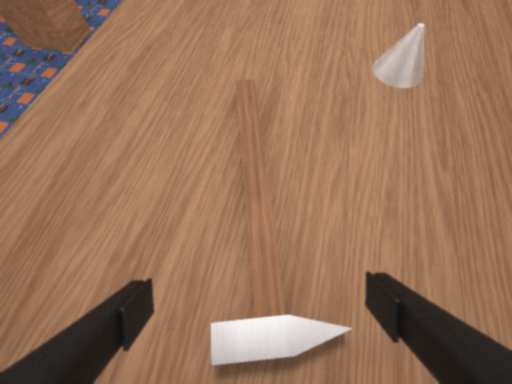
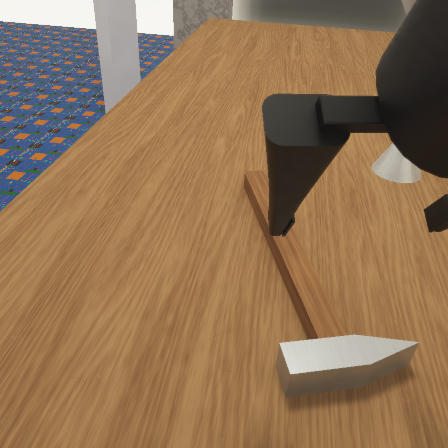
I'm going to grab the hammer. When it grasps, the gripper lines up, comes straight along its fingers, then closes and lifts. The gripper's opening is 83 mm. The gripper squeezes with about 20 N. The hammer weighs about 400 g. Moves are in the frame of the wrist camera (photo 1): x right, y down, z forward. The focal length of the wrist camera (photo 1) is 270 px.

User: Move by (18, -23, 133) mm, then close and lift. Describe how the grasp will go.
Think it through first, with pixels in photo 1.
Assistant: Open fingertips: (230, 211) and (324, 209)
Their height above the table: 11 mm
Way in: clear.
The fingers overlap it by 14 mm from their tips.
Width at the pads: 23 mm
Once gripped, the pads press on it about 5° from head-on.
Weight: about 400 g
Center of mass: (265, 306)
That's more twist than the pads can resist.
Answer: It swings in the fingers, since they grip too far from its center of mass.
